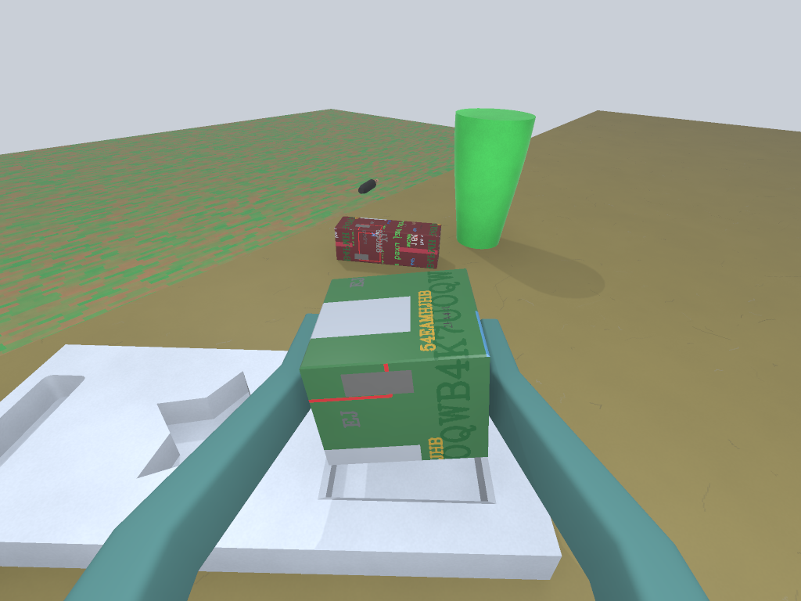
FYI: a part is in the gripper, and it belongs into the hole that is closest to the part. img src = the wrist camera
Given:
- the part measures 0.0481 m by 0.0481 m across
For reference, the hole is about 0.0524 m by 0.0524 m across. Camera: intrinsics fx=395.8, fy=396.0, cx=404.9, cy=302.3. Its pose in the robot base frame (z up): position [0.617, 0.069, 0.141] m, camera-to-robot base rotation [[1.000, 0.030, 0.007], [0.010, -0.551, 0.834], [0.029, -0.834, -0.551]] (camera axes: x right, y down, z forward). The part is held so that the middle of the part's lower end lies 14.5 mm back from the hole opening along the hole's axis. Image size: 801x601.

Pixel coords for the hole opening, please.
x=407, y=428

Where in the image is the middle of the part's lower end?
x=408, y=403

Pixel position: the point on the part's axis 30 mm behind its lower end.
x=399, y=334

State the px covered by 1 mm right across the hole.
2.7

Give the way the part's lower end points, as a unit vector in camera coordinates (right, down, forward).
[0.10, 0.85, 0.52]

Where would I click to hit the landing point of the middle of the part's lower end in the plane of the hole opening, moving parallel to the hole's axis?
x=406, y=430

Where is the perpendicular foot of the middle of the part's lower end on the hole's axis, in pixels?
x=408, y=401

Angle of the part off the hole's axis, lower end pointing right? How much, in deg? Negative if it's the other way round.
+7.3

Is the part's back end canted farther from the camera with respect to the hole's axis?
yes

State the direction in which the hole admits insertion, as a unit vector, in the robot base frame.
[0.00, 0.00, -1.00]

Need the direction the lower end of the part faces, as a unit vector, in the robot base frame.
[0.13, -0.03, -0.99]

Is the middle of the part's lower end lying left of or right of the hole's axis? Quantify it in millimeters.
left, 0.3 mm

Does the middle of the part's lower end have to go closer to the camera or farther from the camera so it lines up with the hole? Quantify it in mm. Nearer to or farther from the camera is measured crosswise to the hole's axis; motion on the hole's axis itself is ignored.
farther, 0.6 mm

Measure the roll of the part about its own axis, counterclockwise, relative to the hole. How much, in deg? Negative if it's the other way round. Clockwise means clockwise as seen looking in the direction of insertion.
0.0

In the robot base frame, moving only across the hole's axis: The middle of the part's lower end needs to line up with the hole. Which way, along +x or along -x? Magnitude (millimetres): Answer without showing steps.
+x, 0.3 mm

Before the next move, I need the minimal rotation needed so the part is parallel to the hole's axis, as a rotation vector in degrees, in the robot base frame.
[2, 7, 0]
